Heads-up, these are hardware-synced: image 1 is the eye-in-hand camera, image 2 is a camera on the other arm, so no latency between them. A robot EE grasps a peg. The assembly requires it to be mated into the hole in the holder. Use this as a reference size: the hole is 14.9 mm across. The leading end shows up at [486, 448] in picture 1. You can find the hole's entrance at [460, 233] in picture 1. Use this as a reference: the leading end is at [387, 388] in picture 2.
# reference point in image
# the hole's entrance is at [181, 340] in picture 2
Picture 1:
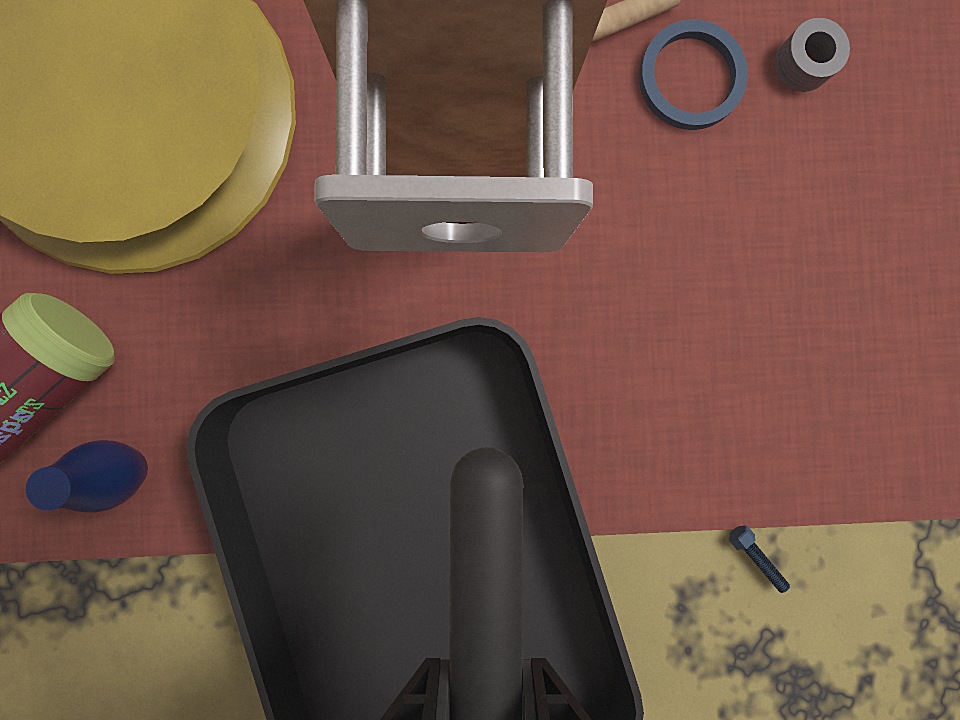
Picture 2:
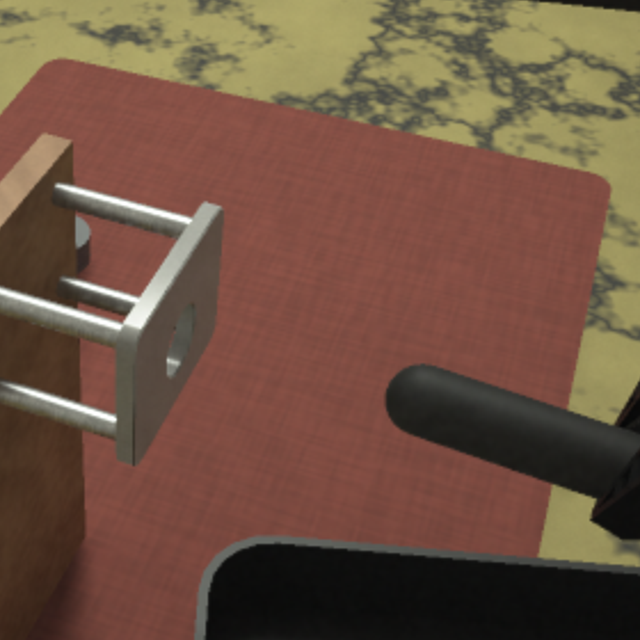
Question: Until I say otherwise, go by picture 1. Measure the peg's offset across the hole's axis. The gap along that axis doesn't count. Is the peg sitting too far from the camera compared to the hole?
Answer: Yes
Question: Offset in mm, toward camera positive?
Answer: -1.5 mm
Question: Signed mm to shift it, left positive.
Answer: 4.9 mm
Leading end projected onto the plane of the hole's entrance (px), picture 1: [486, 235]
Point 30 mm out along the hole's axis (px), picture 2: [325, 383]
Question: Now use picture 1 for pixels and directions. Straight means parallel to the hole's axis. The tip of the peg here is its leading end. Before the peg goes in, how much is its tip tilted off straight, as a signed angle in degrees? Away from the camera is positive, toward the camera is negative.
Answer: -3.1°
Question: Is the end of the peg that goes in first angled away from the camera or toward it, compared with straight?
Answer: toward
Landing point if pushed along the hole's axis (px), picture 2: [190, 330]
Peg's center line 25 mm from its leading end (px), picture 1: [486, 577]
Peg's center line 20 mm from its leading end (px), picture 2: [488, 422]
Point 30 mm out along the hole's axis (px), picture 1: [460, 389]
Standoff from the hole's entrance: 41.2 mm
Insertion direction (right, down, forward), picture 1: [0.00, -1.00, 0.03]
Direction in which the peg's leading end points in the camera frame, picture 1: [0.00, -1.00, -0.02]
